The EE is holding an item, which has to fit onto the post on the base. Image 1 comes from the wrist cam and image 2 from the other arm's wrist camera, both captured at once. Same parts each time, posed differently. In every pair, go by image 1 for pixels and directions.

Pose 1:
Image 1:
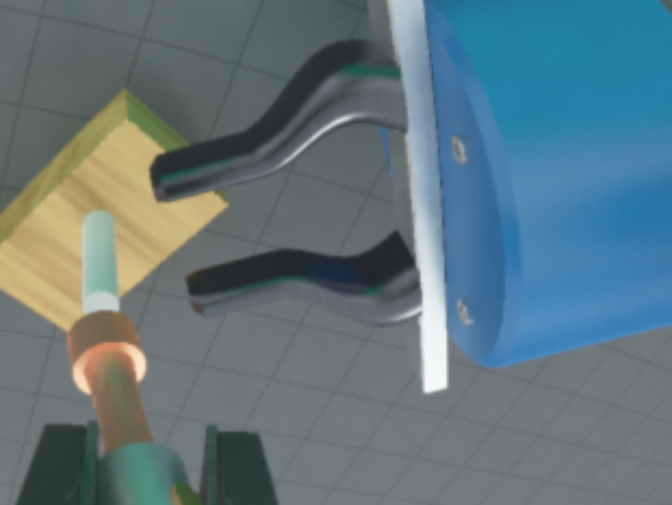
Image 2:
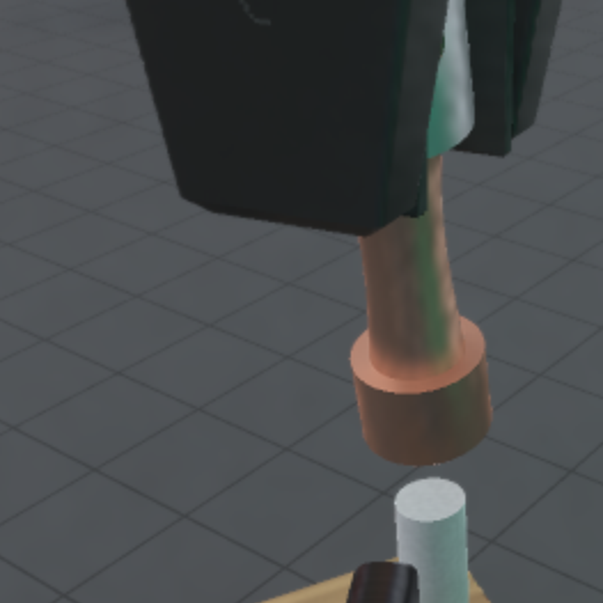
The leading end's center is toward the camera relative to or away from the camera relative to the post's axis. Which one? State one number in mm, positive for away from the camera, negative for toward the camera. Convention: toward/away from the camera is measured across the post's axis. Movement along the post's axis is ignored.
-0.2
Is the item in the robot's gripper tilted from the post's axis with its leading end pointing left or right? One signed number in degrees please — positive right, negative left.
-8
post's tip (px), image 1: [100, 306]
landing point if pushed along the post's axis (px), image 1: [100, 305]
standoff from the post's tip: 9.6 mm

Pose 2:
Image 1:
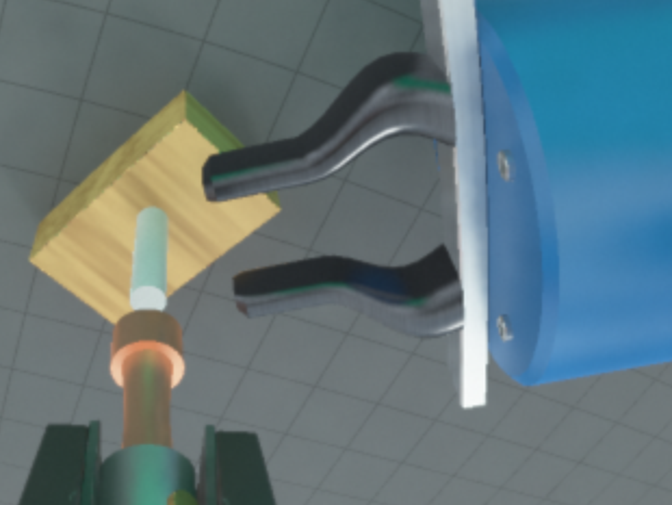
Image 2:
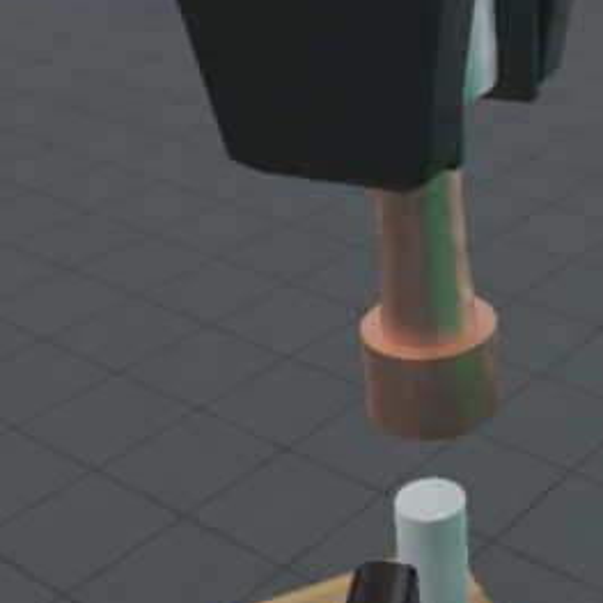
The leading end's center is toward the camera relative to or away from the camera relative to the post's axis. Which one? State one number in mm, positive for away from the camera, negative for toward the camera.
-1.2
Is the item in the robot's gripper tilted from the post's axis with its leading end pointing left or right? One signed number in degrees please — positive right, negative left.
-2
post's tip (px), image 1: [147, 300]
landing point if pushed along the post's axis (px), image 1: [149, 295]
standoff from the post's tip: 12.4 mm

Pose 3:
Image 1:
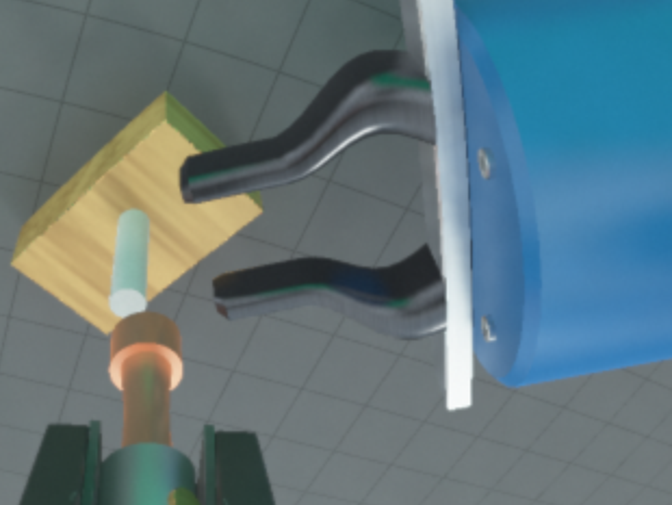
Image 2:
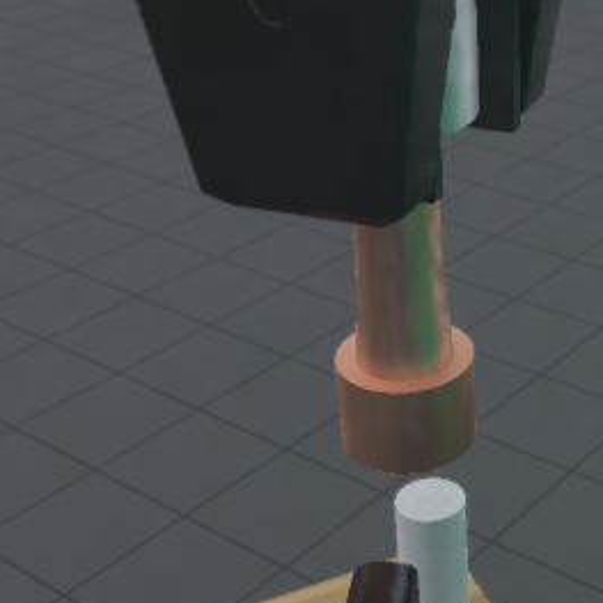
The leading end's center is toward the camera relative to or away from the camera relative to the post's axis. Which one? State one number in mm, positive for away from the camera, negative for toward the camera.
-0.3
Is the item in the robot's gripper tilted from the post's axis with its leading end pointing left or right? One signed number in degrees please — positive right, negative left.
-2
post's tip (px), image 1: [127, 303]
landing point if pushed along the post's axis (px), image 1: [147, 303]
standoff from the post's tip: 10.8 mm

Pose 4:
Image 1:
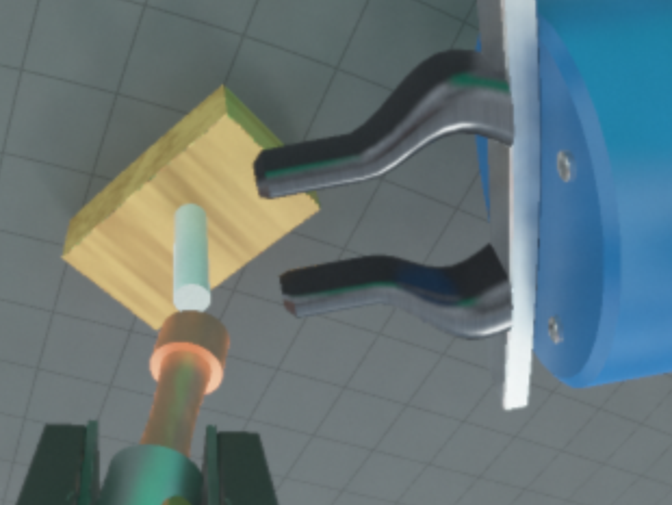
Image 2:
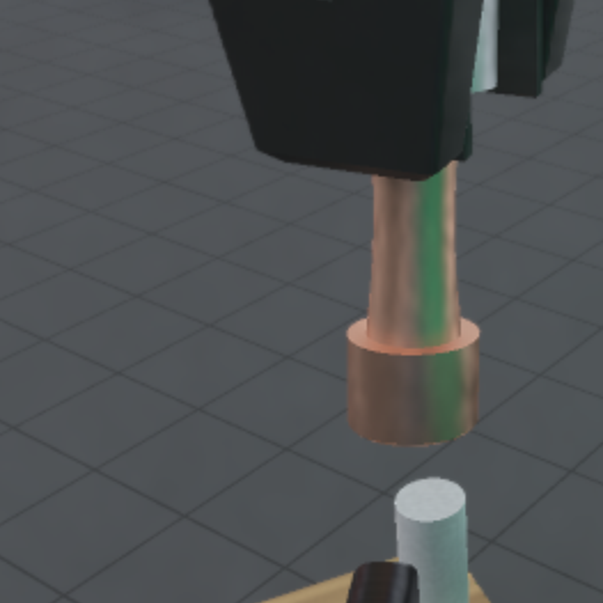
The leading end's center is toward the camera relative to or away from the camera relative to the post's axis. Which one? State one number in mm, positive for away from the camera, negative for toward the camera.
1.2
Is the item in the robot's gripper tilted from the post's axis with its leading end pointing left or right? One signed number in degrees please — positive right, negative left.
11
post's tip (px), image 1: [191, 299]
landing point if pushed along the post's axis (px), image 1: [194, 303]
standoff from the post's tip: 10.1 mm
